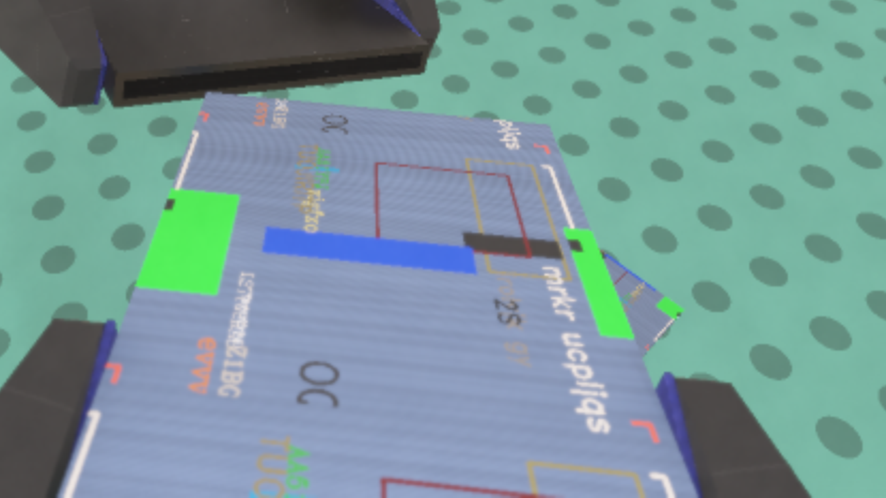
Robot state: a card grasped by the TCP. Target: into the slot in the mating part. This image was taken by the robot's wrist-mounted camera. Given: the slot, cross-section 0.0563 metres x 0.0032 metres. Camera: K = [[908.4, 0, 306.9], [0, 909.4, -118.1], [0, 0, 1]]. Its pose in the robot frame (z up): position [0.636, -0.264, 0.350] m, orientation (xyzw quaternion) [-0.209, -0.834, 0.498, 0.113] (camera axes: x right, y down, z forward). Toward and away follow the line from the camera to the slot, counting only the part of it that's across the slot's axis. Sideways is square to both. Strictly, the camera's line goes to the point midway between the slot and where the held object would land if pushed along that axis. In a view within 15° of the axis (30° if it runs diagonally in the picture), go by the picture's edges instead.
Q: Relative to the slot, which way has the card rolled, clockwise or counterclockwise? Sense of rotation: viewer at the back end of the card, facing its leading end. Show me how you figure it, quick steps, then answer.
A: Across its leading end, its midline runs from (215, 94) to (539, 125)
Matched to the slot, that would run from (216, 83) to (537, 137)
So it's rolled about 4° counterclockwise
=> Counterclockwise
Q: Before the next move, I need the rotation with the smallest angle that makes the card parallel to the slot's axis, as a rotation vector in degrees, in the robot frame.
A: [-9, -4, 29]
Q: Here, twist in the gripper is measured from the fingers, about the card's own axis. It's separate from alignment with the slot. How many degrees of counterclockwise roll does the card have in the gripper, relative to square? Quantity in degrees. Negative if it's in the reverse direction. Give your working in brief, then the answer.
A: Across its leading end, its midline runs from (215, 94) to (539, 125)
Square in the fingers, that would run from (215, 96) to (539, 123)
So it's rolled about 1° clockwise
=> -1
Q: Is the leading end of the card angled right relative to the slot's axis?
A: Yes
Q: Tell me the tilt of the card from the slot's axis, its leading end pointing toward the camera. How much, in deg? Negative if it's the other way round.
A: -24
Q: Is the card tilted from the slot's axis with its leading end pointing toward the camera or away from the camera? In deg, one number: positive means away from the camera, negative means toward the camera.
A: 24
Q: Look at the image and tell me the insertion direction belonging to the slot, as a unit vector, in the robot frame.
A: [0.00, -0.99, -0.13]
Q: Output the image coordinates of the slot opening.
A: (285, 73)
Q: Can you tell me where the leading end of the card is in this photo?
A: (376, 110)
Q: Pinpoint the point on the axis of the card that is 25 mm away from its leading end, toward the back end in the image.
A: (378, 201)
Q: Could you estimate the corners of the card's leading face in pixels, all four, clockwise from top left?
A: (215, 92), (539, 123), (539, 128), (215, 97)
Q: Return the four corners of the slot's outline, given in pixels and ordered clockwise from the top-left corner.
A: (124, 80), (423, 51), (419, 67), (122, 99)
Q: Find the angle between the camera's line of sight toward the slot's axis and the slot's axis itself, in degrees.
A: 40
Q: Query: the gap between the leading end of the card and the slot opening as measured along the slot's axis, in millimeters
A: 16.5
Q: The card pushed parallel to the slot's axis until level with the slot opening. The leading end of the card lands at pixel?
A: (327, 61)
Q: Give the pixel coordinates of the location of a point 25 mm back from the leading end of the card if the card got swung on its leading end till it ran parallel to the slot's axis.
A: (472, 205)
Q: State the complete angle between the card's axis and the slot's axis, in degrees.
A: 31
